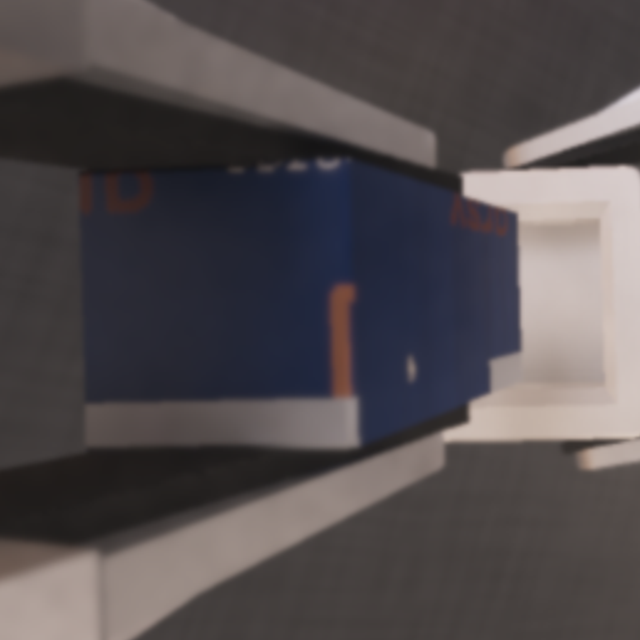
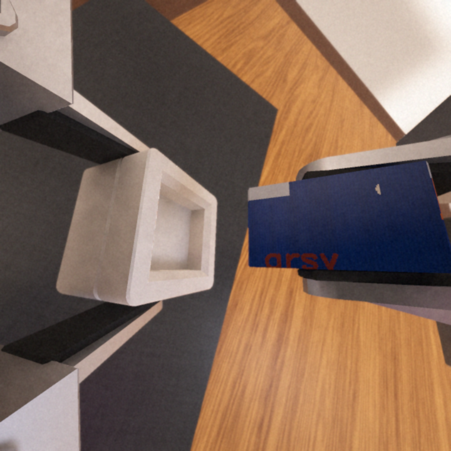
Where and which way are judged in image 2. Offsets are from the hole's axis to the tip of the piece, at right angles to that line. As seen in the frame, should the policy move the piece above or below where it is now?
Above

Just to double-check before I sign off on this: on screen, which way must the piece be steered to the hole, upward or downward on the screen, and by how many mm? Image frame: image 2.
Upward, 1 mm

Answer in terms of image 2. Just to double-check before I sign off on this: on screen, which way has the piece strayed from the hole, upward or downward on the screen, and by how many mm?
Downward, 1 mm
